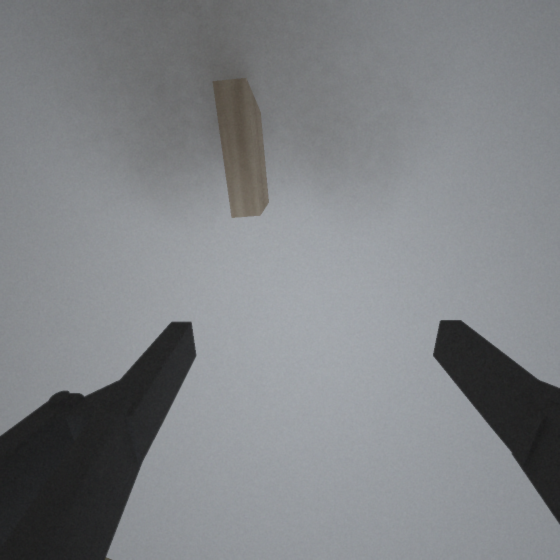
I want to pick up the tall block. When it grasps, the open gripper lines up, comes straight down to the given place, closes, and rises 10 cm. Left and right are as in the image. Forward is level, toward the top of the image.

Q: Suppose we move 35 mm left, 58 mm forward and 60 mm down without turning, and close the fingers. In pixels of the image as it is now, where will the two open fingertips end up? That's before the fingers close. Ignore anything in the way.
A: (154, 192) and (339, 188)

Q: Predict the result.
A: It's held firmly, and lifts cleanly.

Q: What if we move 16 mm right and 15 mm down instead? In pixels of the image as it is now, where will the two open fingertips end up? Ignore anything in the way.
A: (235, 323) and (454, 322)

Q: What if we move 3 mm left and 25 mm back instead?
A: (194, 384) and (419, 385)
